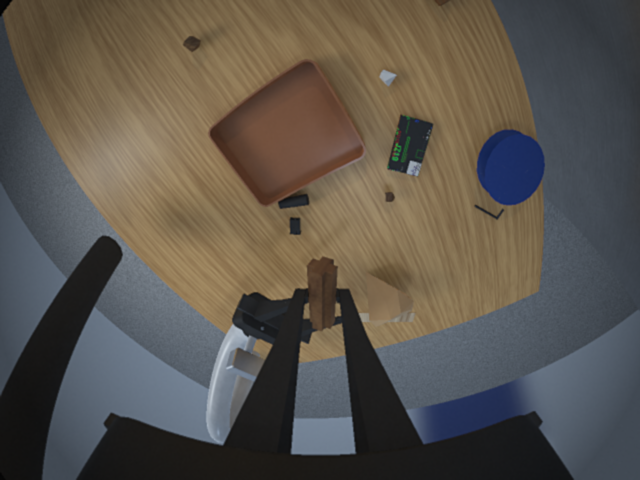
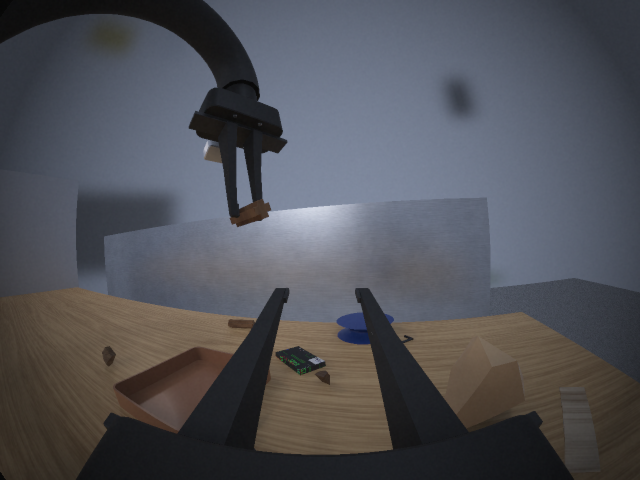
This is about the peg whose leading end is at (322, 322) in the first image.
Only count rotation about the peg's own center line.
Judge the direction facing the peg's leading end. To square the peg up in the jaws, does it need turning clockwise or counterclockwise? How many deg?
clockwise, 26°
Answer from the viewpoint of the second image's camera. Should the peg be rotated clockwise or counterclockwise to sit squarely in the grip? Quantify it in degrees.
clockwise, 26°
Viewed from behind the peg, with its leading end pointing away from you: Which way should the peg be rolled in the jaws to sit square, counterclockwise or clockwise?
counterclockwise
